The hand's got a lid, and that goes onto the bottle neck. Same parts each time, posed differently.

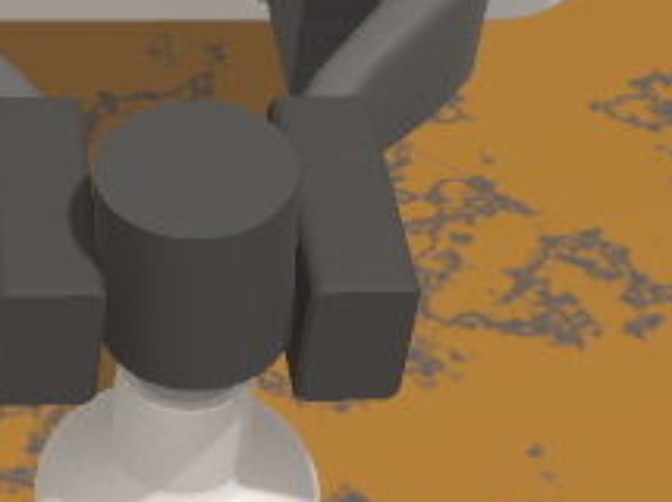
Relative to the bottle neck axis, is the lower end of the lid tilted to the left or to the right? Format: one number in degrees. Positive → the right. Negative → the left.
3

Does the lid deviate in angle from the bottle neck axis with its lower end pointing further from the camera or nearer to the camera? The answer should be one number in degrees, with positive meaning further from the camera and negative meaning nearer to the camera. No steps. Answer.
0

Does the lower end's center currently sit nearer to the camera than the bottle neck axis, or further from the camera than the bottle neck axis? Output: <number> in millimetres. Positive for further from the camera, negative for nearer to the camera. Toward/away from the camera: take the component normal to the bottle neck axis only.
-2

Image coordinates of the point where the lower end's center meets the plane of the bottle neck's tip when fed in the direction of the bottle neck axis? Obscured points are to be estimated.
(191, 379)

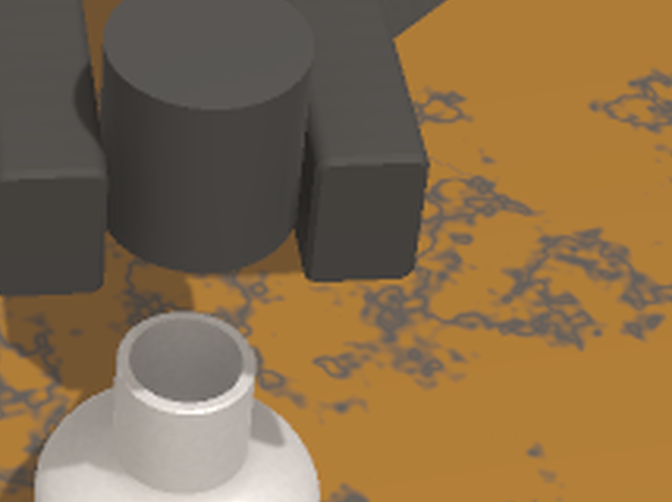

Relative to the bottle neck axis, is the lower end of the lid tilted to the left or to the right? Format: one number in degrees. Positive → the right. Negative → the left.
0

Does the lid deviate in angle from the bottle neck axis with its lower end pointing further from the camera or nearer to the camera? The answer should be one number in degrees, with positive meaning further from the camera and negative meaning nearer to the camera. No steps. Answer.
0

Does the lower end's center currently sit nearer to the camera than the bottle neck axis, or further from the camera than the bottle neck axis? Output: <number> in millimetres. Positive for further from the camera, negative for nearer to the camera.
0

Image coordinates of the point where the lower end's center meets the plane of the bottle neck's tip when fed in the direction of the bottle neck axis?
(186, 360)
